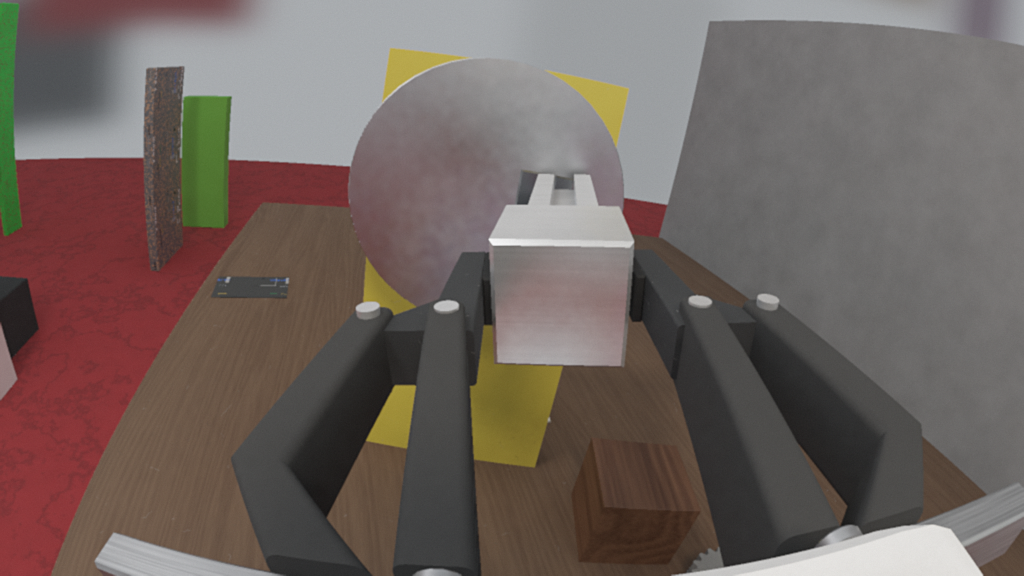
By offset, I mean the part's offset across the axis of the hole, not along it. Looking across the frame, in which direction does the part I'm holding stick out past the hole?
To the right.

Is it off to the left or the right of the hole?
right

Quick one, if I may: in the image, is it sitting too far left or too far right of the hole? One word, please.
right

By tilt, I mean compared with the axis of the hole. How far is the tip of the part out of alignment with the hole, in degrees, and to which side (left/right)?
6 degrees, right

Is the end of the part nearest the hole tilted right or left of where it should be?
right

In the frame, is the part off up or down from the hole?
up

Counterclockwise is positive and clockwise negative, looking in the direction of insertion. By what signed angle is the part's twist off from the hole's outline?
+11°

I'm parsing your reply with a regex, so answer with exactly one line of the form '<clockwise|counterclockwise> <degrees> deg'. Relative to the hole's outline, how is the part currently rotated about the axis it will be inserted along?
counterclockwise 11 deg
